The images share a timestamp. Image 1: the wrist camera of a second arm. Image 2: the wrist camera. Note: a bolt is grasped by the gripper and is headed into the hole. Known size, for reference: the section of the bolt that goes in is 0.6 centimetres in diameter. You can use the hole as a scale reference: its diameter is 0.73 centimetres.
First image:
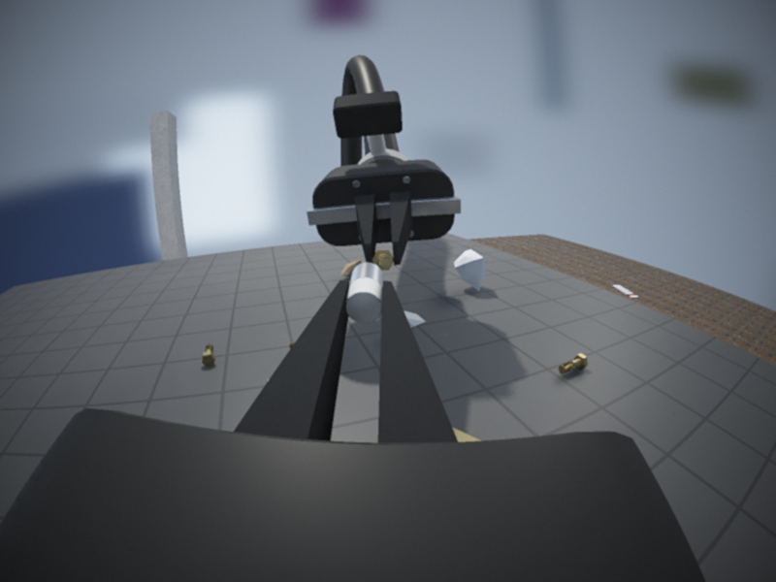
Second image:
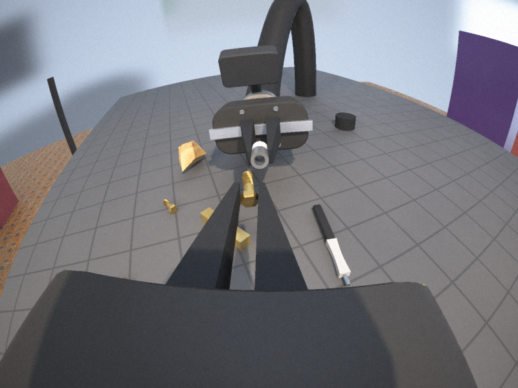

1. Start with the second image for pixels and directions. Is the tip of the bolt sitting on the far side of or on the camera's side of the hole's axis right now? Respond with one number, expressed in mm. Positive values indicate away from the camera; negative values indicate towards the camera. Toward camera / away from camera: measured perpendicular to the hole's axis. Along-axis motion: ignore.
+2.6
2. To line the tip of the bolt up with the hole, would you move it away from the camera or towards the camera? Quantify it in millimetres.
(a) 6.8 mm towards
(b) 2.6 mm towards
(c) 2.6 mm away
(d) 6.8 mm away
b
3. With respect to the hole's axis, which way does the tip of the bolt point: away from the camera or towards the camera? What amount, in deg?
towards, 17.8°
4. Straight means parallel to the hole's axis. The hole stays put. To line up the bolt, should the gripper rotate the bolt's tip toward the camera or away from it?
Rotate the tip 17.8° away from the camera.
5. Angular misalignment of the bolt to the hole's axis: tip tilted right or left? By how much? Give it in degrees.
left, 7.7°
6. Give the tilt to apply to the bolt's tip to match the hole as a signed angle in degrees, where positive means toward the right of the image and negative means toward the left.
+7.7°
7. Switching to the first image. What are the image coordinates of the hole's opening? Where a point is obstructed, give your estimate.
(367, 276)
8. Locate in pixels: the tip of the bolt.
(386, 262)
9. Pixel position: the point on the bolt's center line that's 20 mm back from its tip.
(382, 259)
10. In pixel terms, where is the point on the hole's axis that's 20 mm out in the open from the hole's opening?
(369, 257)
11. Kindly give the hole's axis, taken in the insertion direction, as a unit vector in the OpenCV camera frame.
[-0.01, 0.45, -0.89]
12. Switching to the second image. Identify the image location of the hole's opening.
(259, 160)
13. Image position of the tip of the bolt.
(247, 174)
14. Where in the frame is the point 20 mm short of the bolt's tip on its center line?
(249, 200)
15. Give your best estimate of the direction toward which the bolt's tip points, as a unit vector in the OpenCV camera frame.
[-0.09, -0.73, 0.68]
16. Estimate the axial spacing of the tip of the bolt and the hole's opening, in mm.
17.9 mm
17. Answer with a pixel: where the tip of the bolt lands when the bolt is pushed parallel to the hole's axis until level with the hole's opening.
(248, 163)
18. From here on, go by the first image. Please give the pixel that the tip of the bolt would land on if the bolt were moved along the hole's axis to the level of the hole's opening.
(386, 280)
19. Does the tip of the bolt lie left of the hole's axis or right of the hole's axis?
right
